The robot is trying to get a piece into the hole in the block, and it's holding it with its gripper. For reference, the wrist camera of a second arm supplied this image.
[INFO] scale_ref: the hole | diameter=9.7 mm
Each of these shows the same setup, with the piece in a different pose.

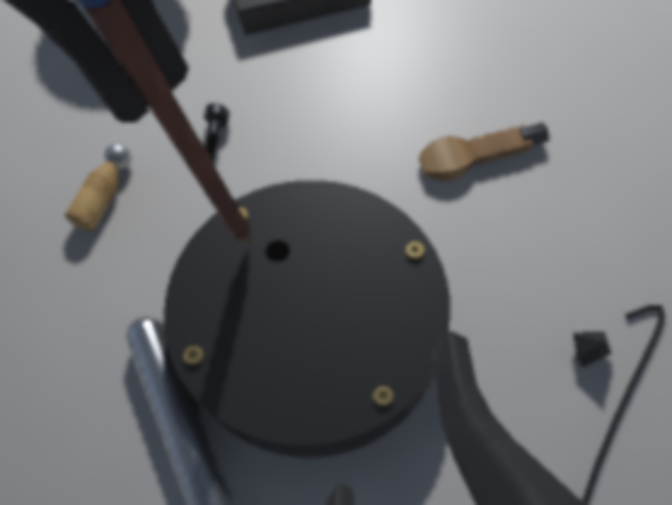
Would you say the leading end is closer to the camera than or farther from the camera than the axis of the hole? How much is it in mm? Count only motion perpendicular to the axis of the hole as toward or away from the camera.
5.7 mm farther

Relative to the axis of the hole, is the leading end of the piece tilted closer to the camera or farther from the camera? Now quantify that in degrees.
1° farther

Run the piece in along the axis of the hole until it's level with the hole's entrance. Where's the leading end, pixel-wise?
[249, 245]

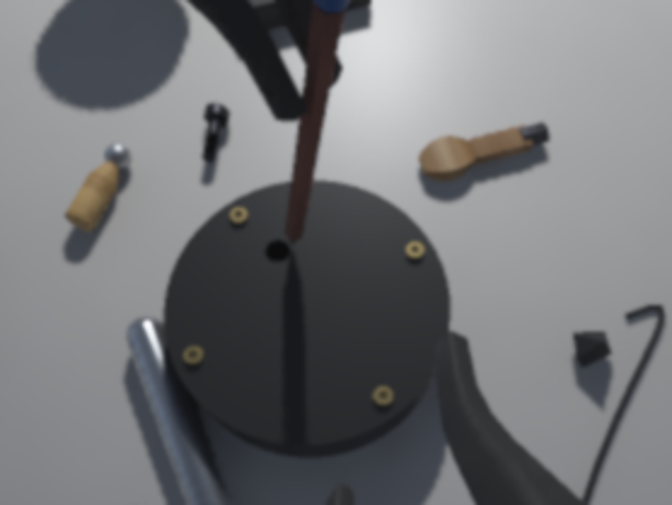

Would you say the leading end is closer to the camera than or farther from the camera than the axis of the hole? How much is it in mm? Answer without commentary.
0.7 mm farther

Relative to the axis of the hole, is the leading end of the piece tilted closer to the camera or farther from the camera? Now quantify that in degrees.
5° farther

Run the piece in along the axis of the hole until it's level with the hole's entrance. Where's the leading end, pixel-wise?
[292, 246]

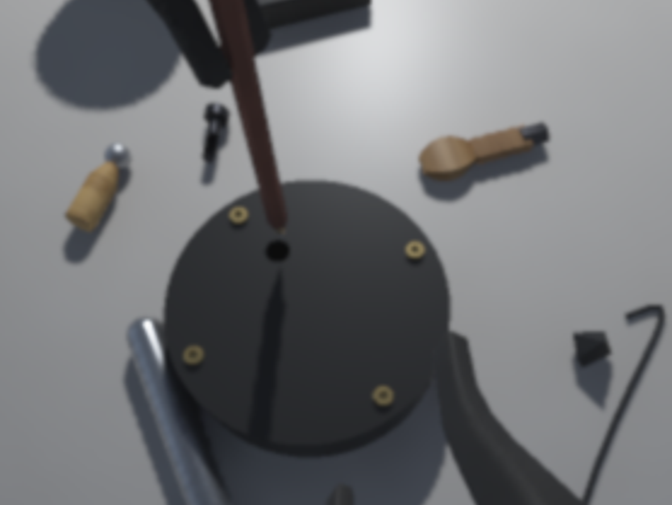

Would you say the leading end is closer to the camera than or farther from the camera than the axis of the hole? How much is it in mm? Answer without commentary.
1.9 mm farther

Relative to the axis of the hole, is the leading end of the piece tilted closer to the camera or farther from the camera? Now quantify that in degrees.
0°

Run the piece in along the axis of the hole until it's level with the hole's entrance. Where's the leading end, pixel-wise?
[283, 245]
